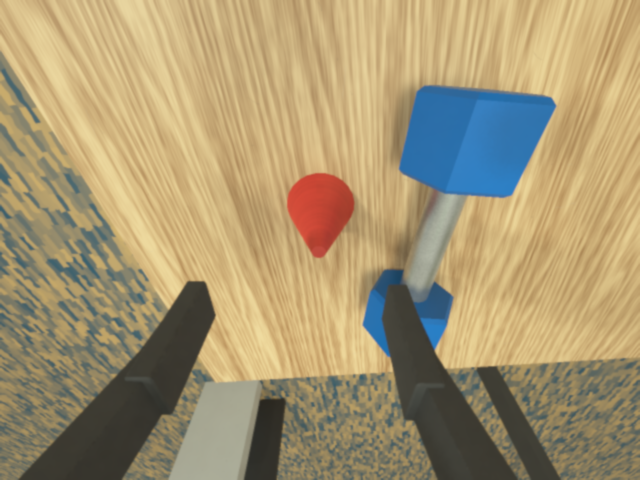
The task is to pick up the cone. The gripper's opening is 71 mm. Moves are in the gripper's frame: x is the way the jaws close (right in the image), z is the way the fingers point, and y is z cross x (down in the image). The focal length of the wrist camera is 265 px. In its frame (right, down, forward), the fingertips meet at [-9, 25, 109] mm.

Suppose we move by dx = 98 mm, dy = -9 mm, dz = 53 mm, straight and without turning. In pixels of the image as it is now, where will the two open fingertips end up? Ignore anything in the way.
[417, 221] and [546, 223]

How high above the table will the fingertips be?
67 mm

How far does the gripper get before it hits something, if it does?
All the way

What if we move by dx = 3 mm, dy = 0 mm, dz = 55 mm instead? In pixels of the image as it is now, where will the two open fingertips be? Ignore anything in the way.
[250, 230] and [372, 232]

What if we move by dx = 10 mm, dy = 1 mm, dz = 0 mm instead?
[236, 300] and [408, 304]

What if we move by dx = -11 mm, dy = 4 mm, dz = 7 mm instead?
[195, 293] and [355, 296]

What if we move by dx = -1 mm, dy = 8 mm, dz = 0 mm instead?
[212, 312] and [378, 315]
